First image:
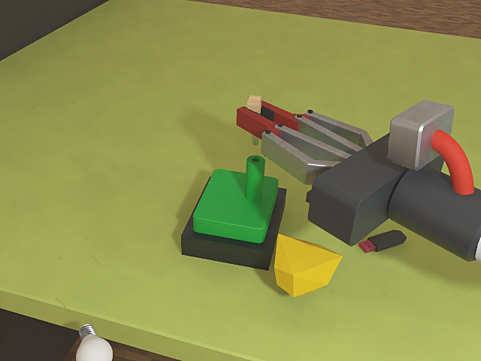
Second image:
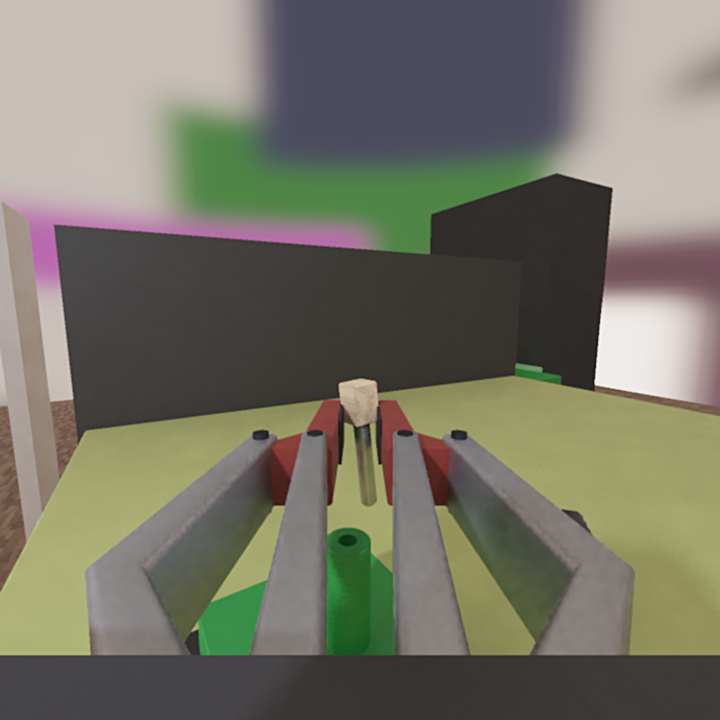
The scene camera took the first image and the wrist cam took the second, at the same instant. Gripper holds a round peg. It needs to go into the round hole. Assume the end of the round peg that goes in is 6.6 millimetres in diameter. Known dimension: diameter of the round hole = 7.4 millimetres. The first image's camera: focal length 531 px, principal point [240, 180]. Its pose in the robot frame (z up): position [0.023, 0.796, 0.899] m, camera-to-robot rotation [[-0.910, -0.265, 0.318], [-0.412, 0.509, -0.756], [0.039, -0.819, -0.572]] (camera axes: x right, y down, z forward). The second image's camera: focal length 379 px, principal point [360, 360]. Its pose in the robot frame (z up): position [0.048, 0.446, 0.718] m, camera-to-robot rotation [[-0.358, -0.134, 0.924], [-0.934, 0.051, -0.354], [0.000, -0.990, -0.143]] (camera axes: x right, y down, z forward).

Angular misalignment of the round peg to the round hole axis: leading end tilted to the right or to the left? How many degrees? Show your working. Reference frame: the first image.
Leading end at [255, 144]
30 mm back along its center line: [254, 117]
If it were straight, that would be at [257, 116]
The difference has a component of 2.5 px to the left
At about 1.09 px/mm, that's 2.5 / 1.09 = 2.3 mm
Its back end leans asin(2.3 / 30) = 4° that way, so its leading end points to the right
So: right, 4 degrees
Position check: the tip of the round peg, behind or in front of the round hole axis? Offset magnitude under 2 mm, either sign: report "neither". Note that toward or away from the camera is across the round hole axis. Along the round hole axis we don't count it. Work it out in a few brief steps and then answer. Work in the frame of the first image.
The first image: leading end at [255, 144], round hole at [255, 160]
The second image: leading end at [369, 503], round hole at [347, 540]
Let g be the gap along the axis, d the offset away from the first image's camera, and s the offset to the right in the first image
s ≈ -1.5 mm
In the first image it looks 15.0 mm out along the axis: 0.84 g + 0.54 d = 15.0
In the second image it looks 8.7 mm across the axis (right is positive): 0.77 d + 0.64 s = 8.7
Solving: g = 9.8 mm, d = 12.5 mm
So: behind
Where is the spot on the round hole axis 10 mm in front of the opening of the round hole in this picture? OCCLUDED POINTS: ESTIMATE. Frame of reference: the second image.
[347, 515]
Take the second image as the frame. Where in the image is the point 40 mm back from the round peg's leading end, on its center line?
[359, 406]
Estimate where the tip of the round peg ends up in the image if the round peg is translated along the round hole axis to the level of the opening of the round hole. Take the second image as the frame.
[369, 525]
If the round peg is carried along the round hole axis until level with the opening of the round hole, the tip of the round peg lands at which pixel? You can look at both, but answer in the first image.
[254, 152]
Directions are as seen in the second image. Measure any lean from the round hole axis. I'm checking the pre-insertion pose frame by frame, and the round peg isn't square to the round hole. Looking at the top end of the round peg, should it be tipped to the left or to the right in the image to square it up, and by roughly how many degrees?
To the right, about 6°
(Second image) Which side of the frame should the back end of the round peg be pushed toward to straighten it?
Right
